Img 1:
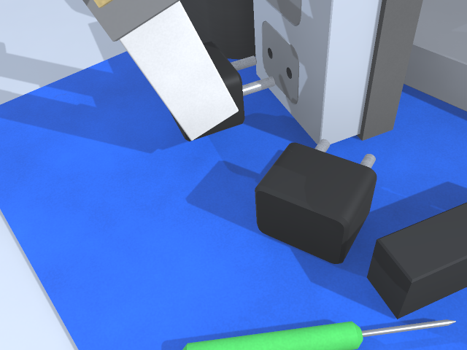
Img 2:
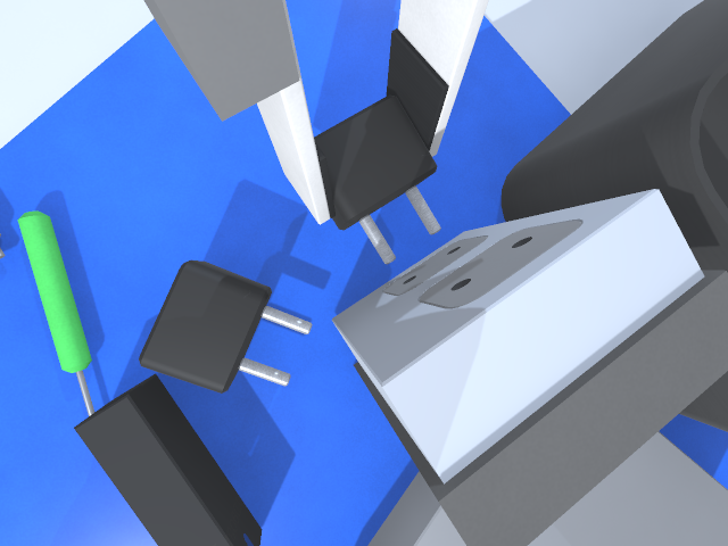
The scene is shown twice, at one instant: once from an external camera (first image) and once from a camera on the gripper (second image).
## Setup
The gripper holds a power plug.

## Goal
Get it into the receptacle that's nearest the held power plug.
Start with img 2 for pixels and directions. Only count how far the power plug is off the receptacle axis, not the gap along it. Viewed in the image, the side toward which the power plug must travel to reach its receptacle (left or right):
Right

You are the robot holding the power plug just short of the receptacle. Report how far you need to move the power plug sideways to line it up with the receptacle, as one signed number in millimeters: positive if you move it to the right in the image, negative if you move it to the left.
+2 mm

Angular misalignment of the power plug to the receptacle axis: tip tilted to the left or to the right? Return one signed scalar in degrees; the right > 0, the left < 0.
+0.2

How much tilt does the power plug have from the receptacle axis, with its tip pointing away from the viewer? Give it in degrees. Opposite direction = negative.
-0.3

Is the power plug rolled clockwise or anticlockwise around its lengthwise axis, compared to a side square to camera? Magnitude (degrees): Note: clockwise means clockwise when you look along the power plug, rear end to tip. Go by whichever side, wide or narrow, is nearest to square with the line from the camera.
Anticlockwise, 17.5°

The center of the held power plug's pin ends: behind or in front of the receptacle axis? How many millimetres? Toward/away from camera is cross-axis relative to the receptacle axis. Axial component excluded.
In front, 1 mm
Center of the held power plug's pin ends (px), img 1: (264, 70)
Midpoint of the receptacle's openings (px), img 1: (279, 62)
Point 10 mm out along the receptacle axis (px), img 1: (259, 68)
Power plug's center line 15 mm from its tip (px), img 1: (233, 79)
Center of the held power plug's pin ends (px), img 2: (413, 246)
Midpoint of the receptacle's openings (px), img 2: (431, 265)
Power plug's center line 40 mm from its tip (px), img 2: (351, 144)
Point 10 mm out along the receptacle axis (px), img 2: (417, 240)
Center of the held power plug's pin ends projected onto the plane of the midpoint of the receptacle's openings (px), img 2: (426, 268)
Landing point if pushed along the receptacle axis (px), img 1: (281, 64)

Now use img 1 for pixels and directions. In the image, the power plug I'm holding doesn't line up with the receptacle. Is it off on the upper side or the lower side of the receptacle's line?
lower

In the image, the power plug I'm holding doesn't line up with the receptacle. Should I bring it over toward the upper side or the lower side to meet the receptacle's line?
upper
